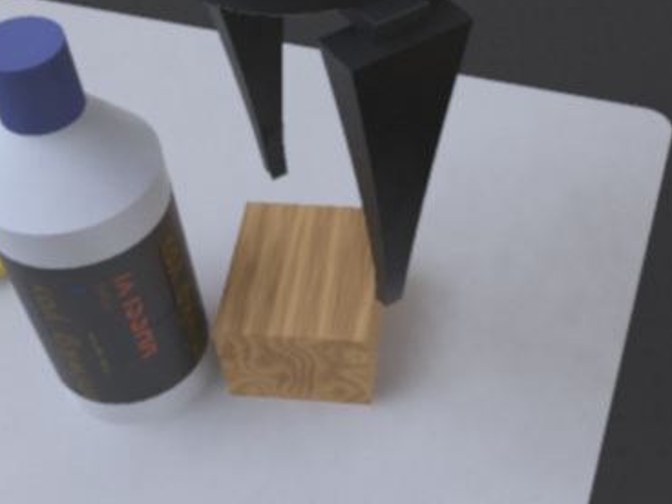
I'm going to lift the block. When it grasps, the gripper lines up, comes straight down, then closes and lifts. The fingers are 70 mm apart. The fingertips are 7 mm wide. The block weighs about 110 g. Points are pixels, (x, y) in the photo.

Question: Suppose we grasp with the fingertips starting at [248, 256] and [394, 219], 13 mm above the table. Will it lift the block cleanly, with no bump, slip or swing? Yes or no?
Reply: No
